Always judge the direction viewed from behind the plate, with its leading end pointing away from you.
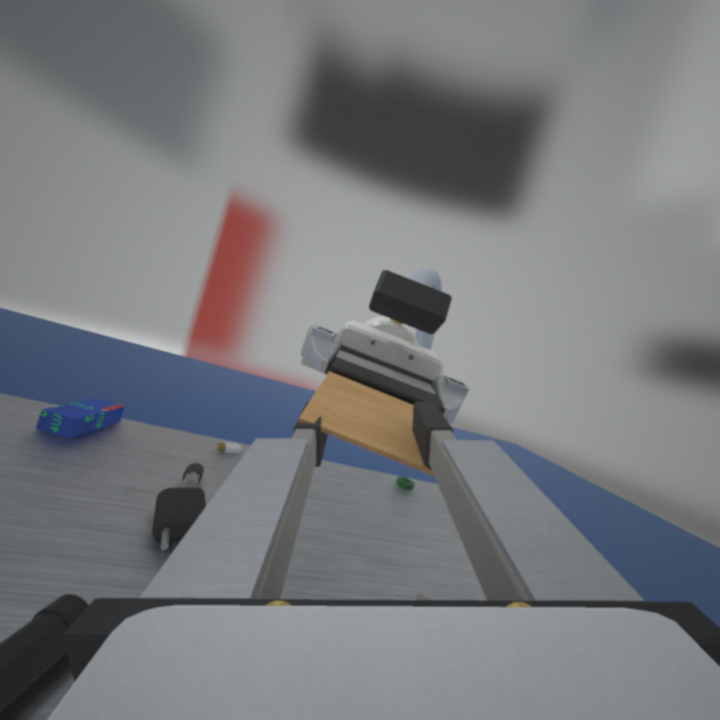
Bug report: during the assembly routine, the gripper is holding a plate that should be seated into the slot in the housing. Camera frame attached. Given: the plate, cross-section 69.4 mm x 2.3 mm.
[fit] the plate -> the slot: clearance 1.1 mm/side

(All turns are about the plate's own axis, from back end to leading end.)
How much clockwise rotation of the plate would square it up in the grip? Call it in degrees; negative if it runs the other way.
-20.9

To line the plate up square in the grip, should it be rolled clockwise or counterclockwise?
Counterclockwise
